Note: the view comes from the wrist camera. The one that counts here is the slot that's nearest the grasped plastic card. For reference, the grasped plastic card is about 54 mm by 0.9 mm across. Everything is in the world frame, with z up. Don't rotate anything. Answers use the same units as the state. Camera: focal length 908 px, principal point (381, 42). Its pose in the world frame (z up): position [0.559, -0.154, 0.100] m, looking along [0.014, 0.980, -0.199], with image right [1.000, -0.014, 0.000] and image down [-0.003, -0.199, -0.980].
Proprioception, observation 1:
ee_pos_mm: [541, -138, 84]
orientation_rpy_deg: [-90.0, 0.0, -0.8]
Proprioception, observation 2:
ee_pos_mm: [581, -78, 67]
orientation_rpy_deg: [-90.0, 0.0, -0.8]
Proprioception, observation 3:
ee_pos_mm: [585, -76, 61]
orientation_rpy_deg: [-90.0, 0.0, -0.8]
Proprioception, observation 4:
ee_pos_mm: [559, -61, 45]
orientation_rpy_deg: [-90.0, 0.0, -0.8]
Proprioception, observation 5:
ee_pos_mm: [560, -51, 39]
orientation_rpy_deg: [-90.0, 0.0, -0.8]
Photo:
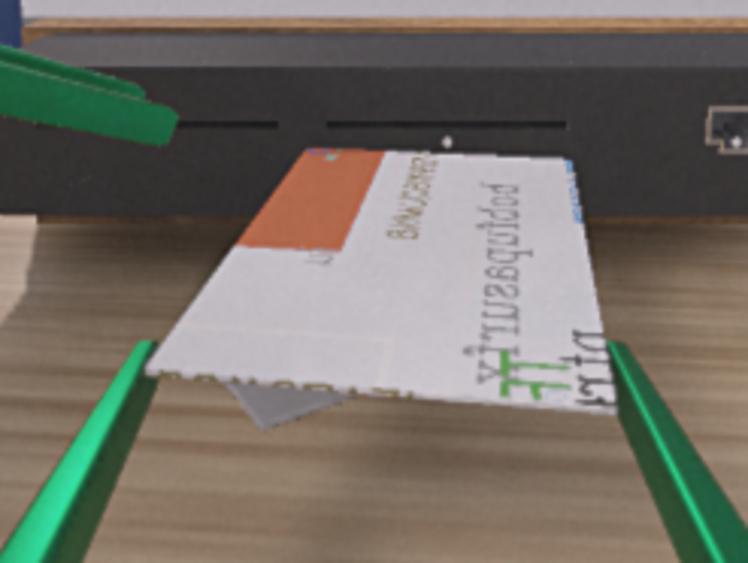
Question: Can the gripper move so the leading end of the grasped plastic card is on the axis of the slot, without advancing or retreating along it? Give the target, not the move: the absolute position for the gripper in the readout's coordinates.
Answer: [564, -51, 39]
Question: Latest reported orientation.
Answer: [-90.0, 0.0, -0.8]
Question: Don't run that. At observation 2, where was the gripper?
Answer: [581, -78, 67]
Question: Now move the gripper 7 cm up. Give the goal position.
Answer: [560, -51, 109]
